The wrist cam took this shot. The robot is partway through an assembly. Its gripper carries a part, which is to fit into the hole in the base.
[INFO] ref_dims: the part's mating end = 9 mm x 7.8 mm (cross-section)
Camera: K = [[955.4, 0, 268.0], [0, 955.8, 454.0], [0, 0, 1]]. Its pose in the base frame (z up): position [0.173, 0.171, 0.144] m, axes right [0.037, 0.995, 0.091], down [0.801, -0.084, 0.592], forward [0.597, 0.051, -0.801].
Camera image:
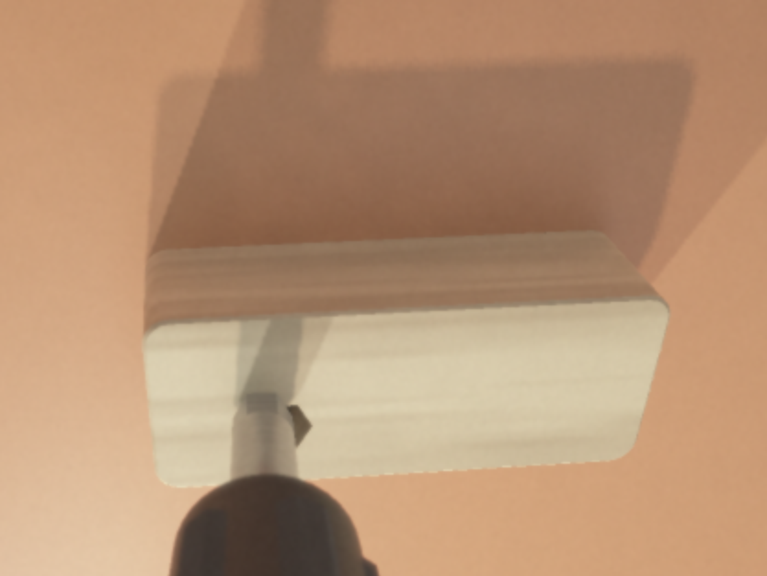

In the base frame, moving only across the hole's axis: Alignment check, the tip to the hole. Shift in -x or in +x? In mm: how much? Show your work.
Move right ≈ 2.8 mm, along [-0.10, 0.99, 0.00]
Move away from the camera ≈ 3.5 mm, along [0.99, 0.10, 0.00]
x: 2.8 × -0.1 + 3.5 × 0.99 = 3.2 mm
=> 3.2 mm +x

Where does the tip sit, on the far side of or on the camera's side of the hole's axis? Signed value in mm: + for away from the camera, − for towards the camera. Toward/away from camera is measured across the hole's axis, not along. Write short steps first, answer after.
Tip at (262, 416), hole at (282, 427)
Gap along the axis ≈ 1.1 mm
Pushed straight in, it lands at (261, 412)
Its miss has a component of 18.7 px towards the camera
Scale that way ≈ 5.38 px/mm
Offset = 18.7 / 5.38 = 3.5 mm
=> -3.5

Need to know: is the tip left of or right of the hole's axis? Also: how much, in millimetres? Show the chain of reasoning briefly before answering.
Tip at (262, 416), hole at (282, 427)
Gap along the axis ≈ 1.1 mm
Pushed straight in, it lands at (261, 412)
Its miss has a component of 18.1 px left
Scale that way ≈ 6.54 px/mm
Offset = 18.1 / 6.54 = 2.8 mm
=> 2.8 mm left

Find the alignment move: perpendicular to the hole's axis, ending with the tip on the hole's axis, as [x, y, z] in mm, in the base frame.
[3.2, 3.1, 0.0]

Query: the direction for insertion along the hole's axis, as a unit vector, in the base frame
[0.00, 0.00, -1.00]

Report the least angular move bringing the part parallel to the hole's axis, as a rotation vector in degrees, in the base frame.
[-4, 14, 0]

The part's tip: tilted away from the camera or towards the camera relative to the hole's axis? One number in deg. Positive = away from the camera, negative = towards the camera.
14
